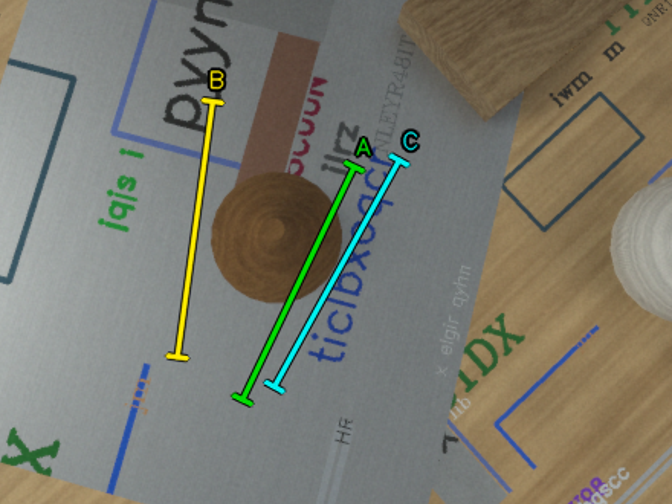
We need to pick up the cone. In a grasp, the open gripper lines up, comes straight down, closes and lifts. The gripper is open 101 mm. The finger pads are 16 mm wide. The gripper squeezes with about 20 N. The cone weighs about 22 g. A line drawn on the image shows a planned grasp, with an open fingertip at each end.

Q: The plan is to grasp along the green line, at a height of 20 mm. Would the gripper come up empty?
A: Yes
